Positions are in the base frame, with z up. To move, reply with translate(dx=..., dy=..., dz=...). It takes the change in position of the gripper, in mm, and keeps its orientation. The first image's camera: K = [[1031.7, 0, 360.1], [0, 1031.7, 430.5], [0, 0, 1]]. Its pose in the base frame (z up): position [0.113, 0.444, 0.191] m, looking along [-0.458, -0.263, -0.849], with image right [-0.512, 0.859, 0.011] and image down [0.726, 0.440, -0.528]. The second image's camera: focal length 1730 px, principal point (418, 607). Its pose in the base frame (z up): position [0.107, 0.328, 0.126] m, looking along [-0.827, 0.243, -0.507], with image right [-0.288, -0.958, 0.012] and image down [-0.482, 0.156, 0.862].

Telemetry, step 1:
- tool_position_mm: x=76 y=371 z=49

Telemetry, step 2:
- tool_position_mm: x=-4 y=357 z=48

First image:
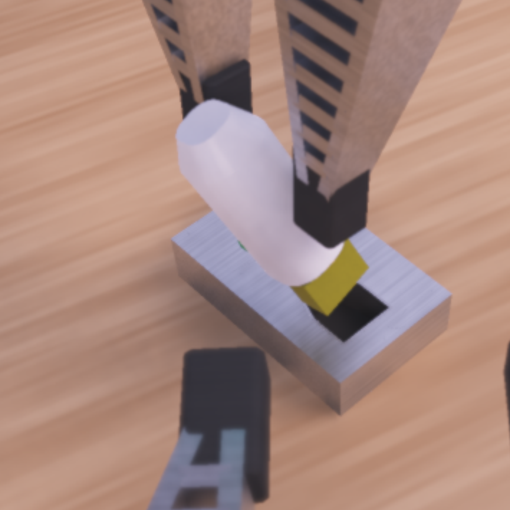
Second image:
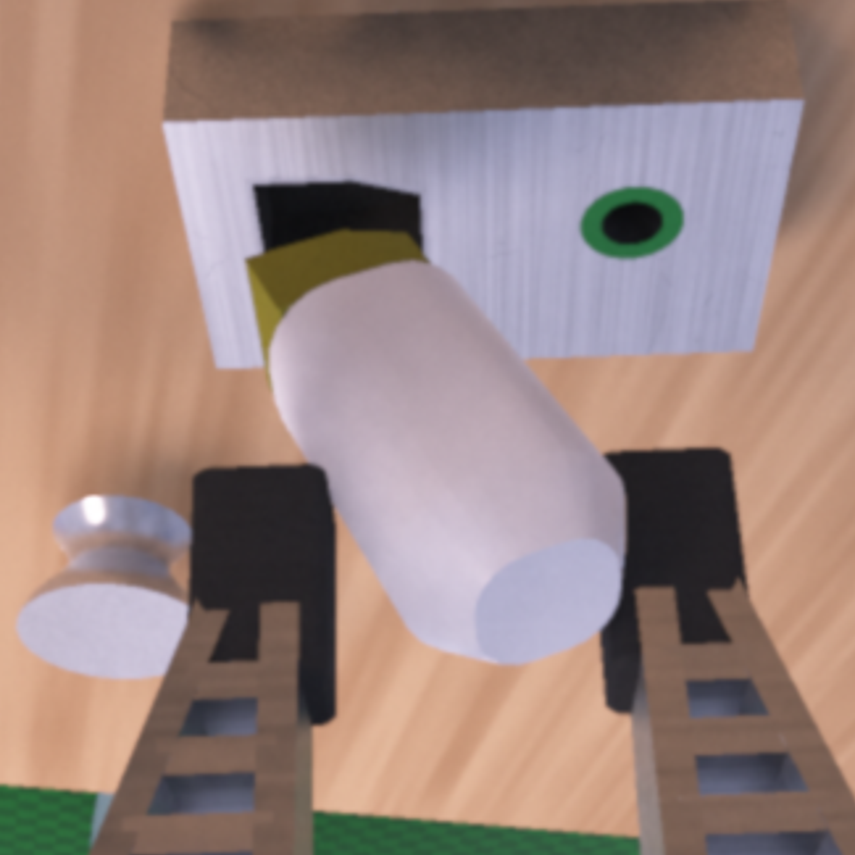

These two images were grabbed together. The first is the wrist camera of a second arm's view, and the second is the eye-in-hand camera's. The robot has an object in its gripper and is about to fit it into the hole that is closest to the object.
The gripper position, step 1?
x=76 y=371 z=49

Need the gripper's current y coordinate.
357

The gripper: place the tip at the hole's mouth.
translate(dx=-4, dy=1, dz=-12)
